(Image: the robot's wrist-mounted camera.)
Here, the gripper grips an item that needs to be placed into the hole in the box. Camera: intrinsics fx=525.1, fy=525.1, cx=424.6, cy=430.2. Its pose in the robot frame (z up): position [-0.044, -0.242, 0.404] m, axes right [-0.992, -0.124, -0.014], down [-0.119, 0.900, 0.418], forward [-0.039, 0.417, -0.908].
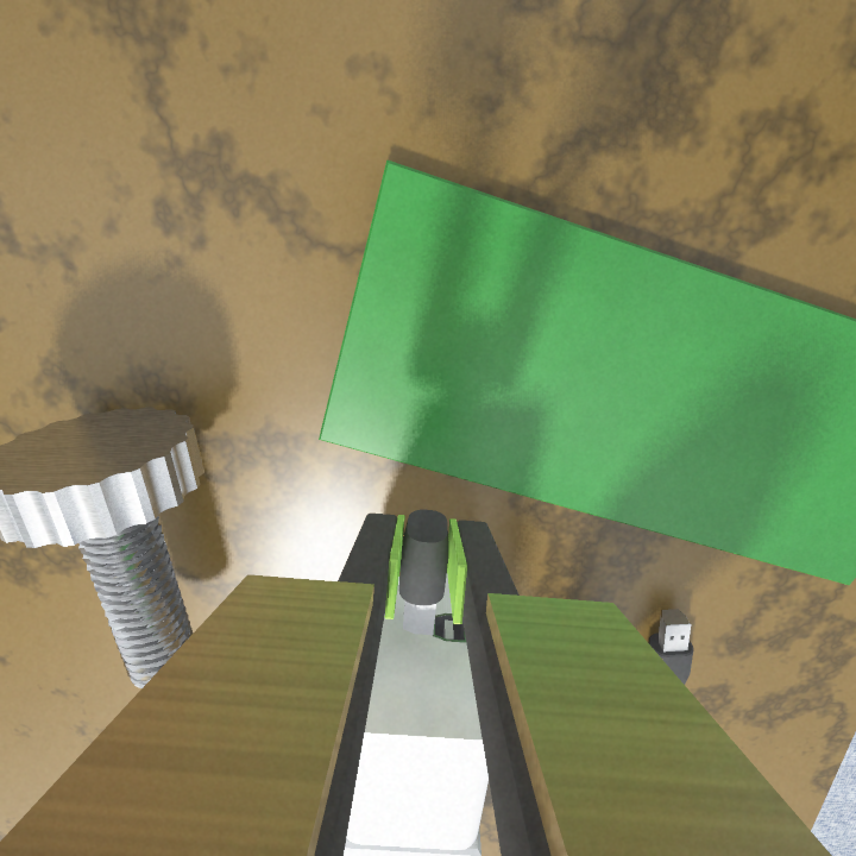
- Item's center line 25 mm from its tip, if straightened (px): (426, 538)
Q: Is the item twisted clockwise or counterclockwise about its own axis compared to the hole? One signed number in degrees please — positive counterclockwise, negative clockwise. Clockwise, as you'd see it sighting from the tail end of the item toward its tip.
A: -1
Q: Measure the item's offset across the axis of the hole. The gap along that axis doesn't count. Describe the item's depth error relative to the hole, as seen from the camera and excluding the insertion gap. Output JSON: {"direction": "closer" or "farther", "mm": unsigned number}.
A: {"direction": "closer", "mm": 7}
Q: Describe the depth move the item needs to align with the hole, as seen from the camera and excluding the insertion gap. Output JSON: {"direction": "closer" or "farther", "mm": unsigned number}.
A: {"direction": "farther", "mm": 7}
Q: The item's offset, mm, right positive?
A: -8 mm
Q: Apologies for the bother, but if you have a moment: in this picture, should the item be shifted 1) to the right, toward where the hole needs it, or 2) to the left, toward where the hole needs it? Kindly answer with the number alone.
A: 1
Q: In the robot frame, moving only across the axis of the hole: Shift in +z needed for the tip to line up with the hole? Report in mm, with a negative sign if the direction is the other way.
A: -6
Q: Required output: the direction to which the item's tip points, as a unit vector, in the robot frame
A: [-0.05, 1.00, -0.04]
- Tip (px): (418, 621)
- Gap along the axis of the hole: 7 mm
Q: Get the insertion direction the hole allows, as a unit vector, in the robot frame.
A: [-0.05, 1.00, 0.00]
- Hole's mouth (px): (449, 627)
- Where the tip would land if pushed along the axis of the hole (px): (416, 644)
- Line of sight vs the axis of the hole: 45°
